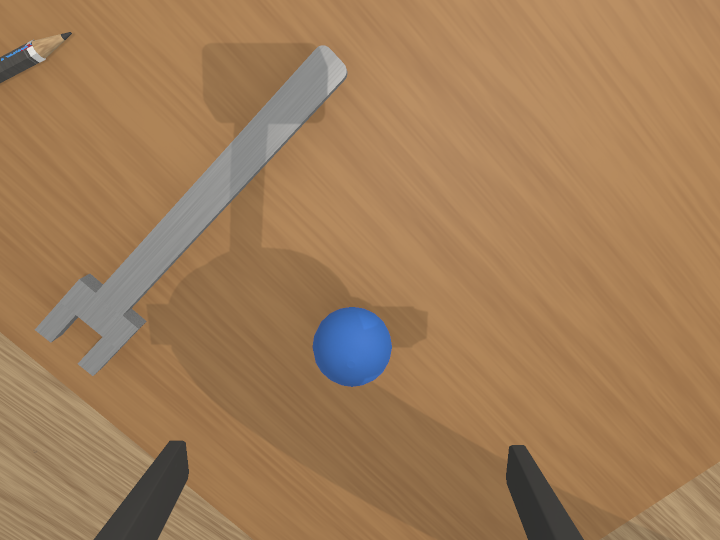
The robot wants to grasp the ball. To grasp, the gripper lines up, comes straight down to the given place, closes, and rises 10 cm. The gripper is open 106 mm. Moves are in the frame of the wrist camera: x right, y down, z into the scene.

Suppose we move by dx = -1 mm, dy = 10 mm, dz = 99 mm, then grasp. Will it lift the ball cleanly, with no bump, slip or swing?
No
